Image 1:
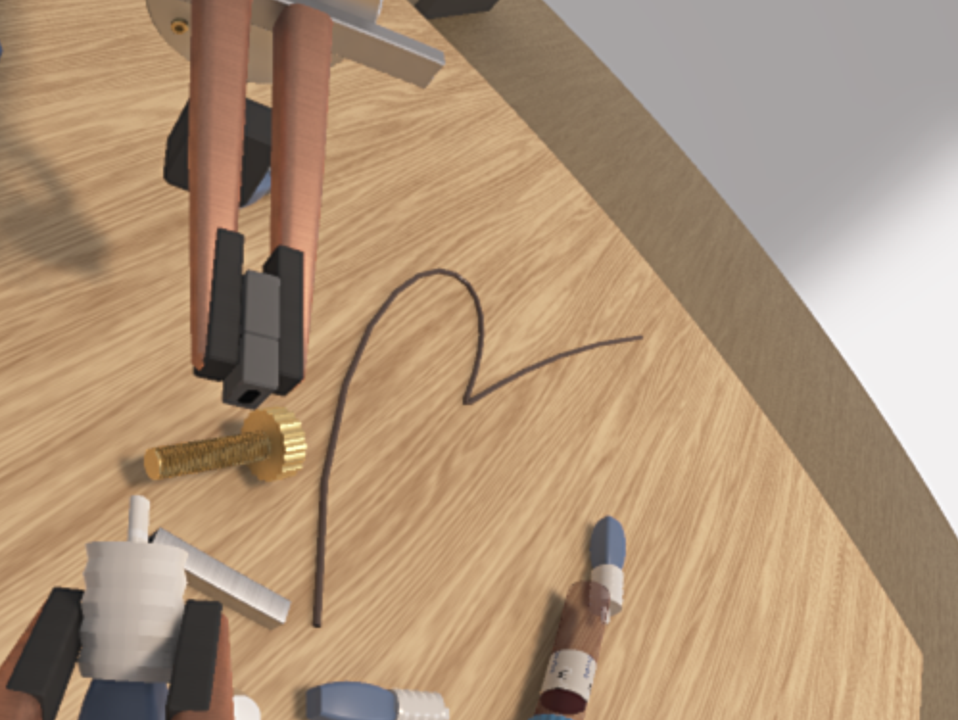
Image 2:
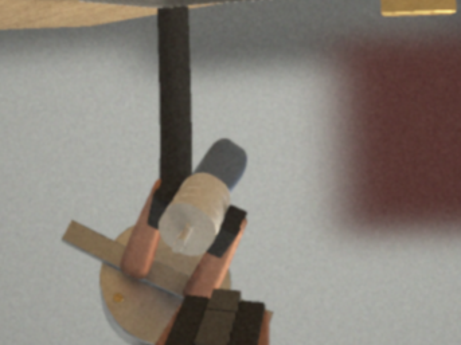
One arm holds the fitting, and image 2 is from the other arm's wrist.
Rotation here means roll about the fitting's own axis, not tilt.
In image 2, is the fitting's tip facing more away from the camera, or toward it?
toward
